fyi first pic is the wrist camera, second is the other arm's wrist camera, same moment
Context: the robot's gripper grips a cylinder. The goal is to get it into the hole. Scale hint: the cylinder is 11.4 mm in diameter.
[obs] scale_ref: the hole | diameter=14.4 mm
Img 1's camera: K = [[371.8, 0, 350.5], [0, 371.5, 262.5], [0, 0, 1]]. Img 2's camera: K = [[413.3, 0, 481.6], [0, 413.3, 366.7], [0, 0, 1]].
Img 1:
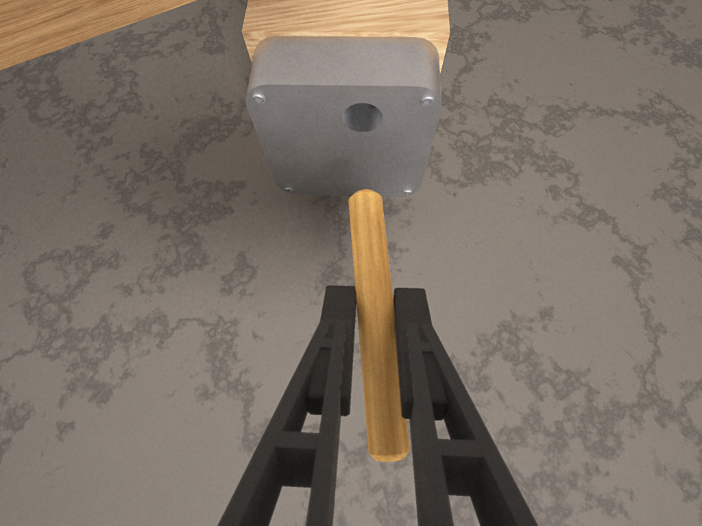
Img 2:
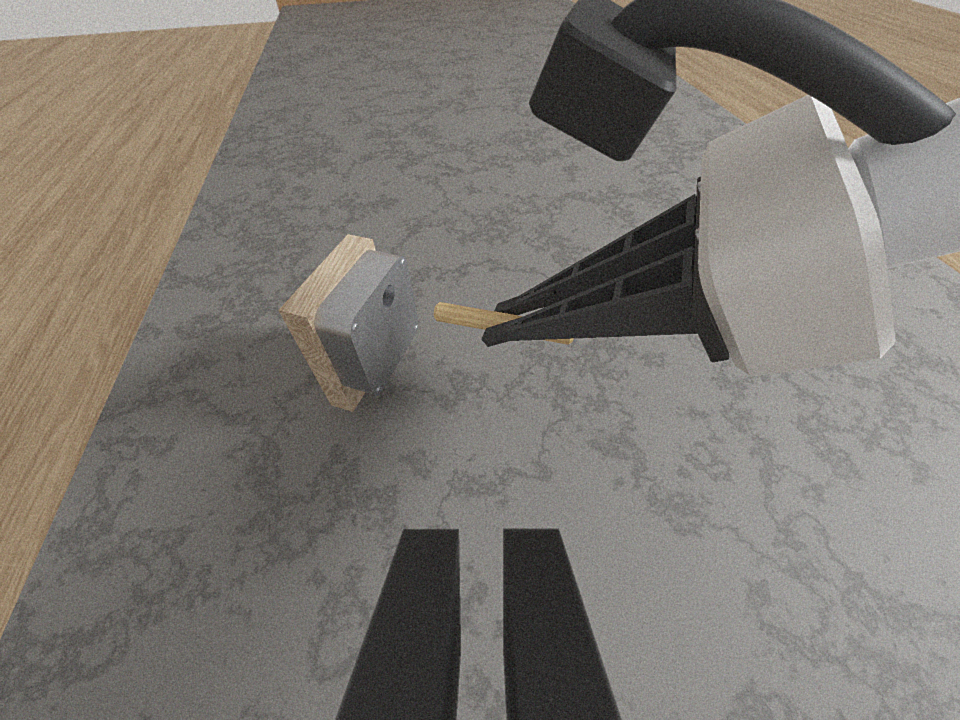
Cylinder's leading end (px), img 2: (435, 311)
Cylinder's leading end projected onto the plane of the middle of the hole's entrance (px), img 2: (391, 300)
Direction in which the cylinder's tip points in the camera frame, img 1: [-0.07, -0.95, 0.32]
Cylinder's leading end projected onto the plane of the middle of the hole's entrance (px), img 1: (366, 127)
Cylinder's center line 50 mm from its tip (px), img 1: (378, 343)
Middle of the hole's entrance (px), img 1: (362, 118)
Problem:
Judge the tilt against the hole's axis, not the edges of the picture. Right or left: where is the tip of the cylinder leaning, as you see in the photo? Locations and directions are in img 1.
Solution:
left
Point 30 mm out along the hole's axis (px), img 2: (435, 307)
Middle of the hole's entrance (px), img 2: (388, 296)
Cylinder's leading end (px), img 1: (364, 195)
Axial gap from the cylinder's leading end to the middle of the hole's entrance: 28.9 mm
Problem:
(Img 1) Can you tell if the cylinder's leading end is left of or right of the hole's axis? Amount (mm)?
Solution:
Right, 1.7 mm
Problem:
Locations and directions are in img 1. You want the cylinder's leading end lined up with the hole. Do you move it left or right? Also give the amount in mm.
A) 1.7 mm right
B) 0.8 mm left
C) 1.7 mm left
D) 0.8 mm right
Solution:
C
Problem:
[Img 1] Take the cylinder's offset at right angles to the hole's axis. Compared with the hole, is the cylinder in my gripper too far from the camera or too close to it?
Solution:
It's too far from the camera.
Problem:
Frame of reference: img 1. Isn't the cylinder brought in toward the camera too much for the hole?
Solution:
No
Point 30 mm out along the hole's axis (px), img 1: (359, 190)
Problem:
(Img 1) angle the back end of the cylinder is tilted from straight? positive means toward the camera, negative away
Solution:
-2°
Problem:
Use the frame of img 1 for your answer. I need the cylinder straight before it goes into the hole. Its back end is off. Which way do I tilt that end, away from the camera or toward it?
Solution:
Toward the camera.
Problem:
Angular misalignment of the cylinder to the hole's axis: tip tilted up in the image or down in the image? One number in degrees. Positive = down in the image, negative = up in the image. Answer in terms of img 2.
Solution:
3
